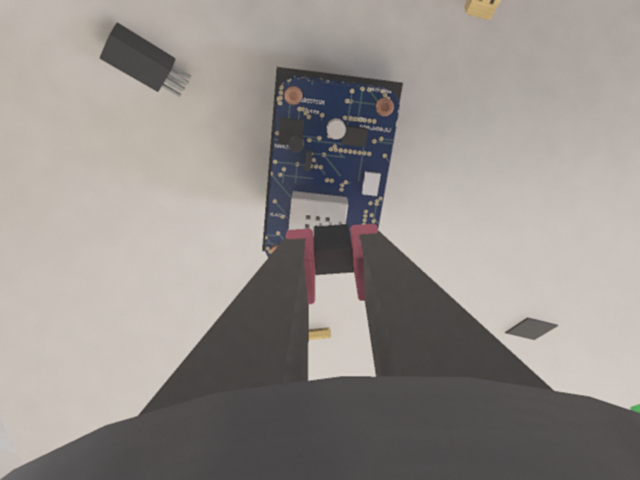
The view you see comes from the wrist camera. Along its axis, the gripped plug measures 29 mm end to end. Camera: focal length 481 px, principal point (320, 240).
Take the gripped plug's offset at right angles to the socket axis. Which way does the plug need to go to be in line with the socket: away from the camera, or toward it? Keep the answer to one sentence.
It needs to go toward the camera.
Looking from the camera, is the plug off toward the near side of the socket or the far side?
Far side
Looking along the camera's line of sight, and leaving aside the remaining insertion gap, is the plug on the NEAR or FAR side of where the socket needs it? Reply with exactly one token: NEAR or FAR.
FAR
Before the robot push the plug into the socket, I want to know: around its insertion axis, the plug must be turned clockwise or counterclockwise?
Clockwise
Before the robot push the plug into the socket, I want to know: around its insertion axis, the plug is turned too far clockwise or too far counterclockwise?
Too far counterclockwise
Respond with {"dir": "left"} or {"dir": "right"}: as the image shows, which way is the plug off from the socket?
{"dir": "right"}
